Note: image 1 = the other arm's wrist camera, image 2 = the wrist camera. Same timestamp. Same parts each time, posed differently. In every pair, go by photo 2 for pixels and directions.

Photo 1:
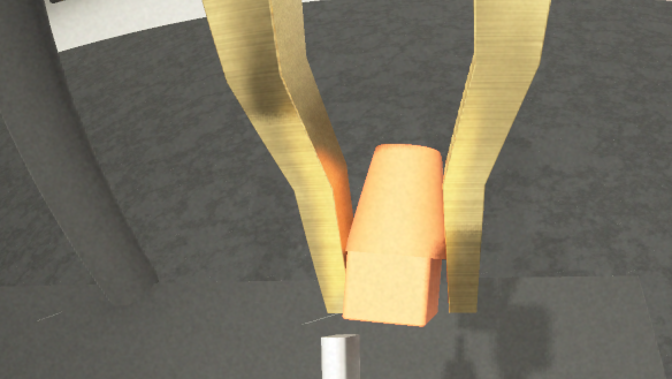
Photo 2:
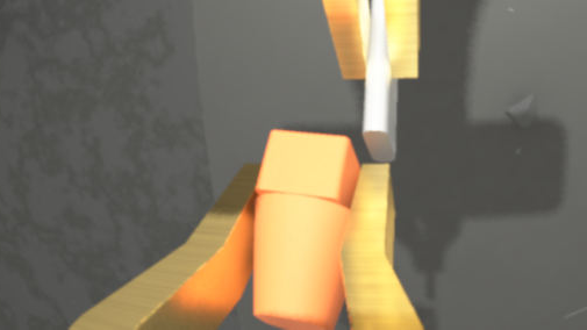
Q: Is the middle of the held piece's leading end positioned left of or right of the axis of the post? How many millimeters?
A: left, 12.0 mm

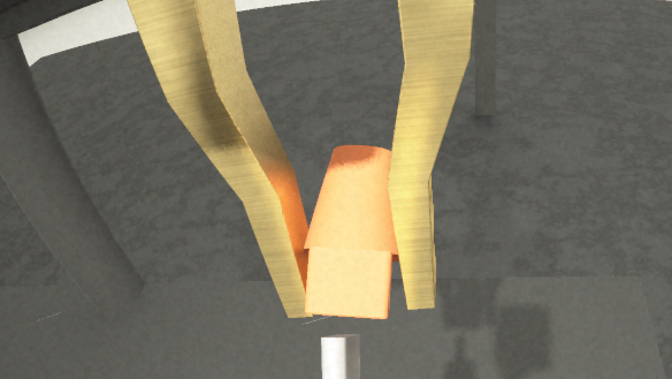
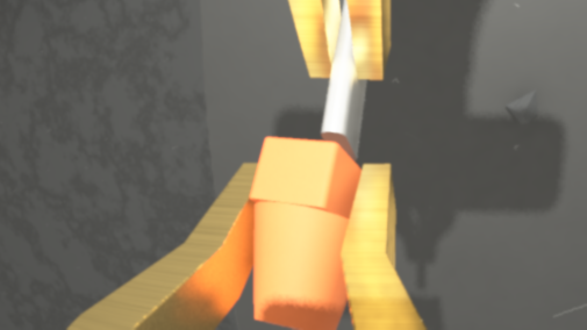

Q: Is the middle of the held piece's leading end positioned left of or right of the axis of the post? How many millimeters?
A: left, 2.3 mm

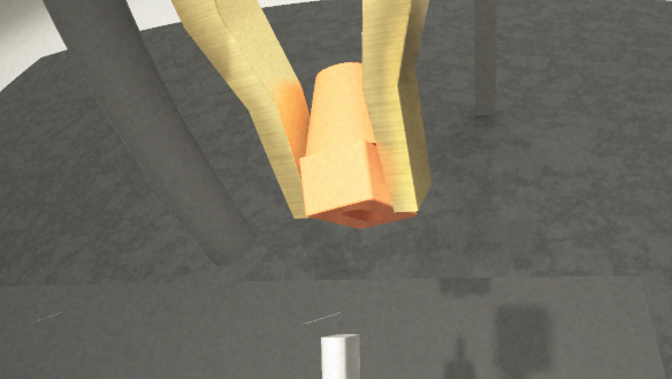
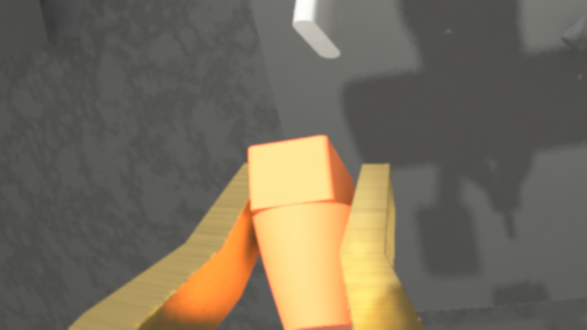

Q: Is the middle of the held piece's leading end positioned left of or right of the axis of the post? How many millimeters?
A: left, 0.4 mm

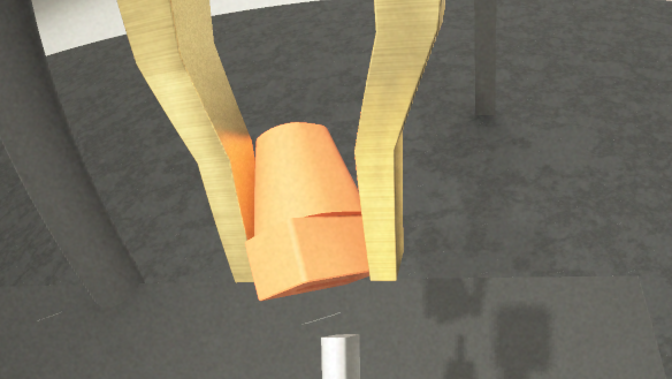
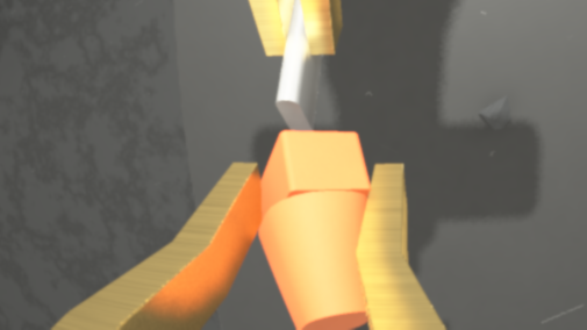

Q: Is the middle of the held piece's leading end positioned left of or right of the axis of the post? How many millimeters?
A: right, 3.1 mm

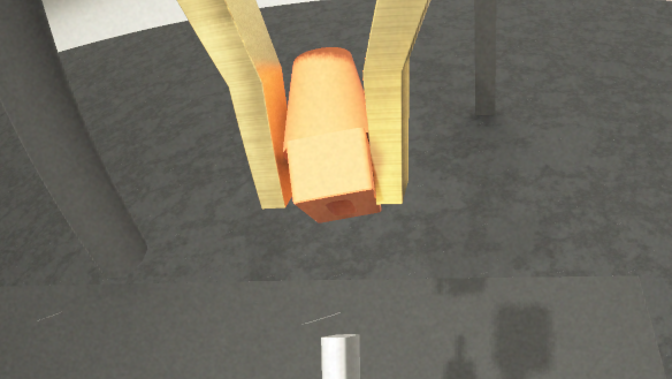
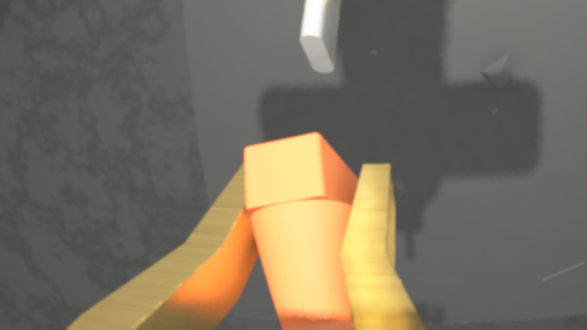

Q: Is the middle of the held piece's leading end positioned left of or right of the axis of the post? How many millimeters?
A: 0.0 mm

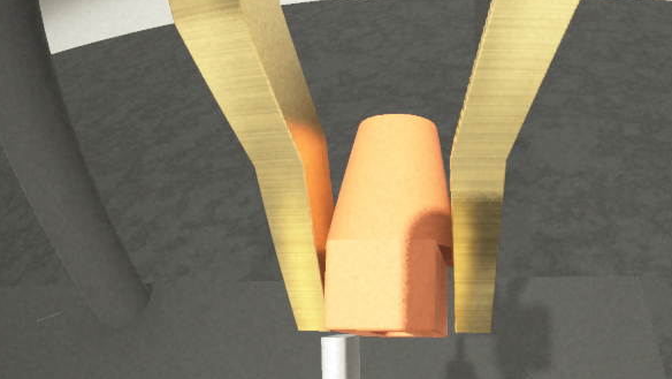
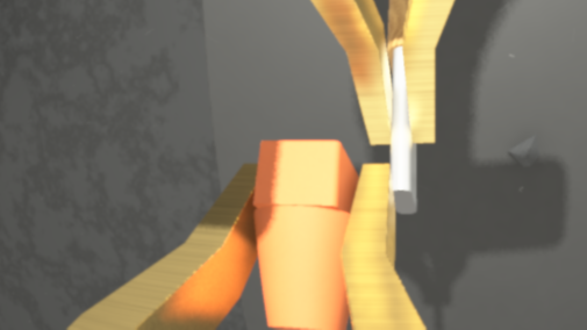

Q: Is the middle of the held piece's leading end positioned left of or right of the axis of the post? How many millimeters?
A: left, 21.1 mm
